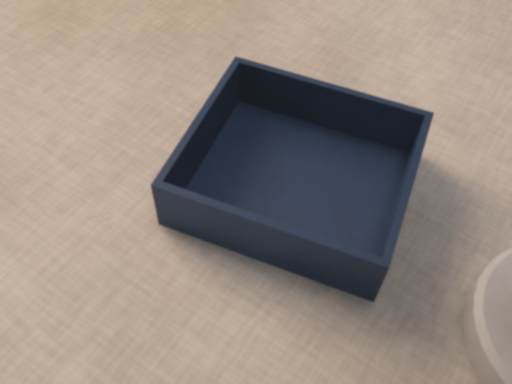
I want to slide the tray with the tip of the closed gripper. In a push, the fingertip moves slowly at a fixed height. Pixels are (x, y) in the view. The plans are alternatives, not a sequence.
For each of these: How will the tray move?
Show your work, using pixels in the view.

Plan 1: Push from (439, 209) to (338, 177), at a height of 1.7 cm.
Center of mass: (297, 174)
Looking along the push, its line passes 0.1 cm right of the center of mass.
That leaves almost no lever to turn it.
Answer: It slides along with almost no turn.

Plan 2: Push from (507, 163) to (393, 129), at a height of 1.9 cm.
Center of mass: (297, 174)
Looking along the push, its line passes 4.4 cm right of the center of mass.
Pushing on the right turns it counterclockwise.
Answer: It slides, and turns counterclockwise by about 10° (seen from above).

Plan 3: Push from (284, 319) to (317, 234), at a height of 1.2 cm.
Center of mass: (297, 174)
Looking along the push, its line passes 2.2 cm right of the center of mass.
Pushing on the right turns it counterclockwise.
Answer: It slides, and turns counterclockwise by about 10° (seen from above).
